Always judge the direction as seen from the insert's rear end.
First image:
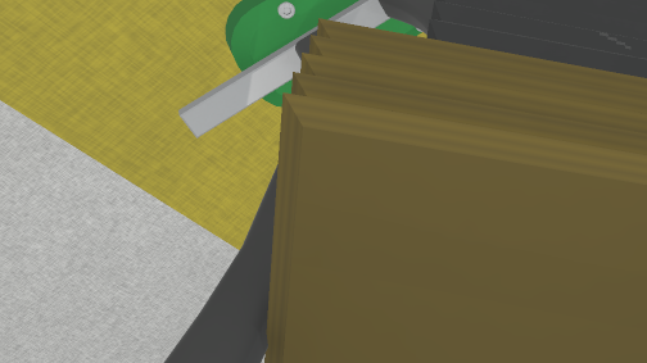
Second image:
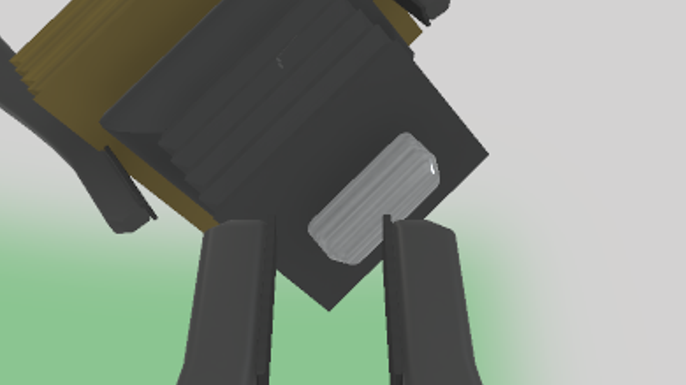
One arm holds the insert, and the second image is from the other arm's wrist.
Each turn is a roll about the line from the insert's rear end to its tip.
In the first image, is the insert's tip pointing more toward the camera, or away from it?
Away

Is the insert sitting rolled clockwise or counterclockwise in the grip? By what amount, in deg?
Clockwise, 12°

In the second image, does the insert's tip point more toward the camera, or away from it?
Toward

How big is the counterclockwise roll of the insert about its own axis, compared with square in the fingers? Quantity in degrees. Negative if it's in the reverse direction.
-12
